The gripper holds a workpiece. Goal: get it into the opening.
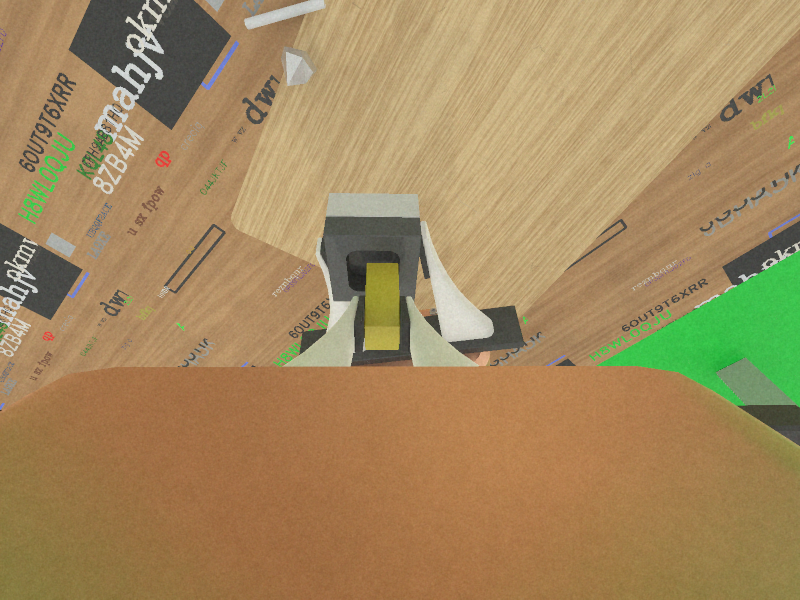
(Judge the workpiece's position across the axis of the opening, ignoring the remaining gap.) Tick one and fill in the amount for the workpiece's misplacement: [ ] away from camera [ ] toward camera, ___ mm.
Away from camera, 1.7 mm
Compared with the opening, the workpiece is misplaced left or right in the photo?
Right
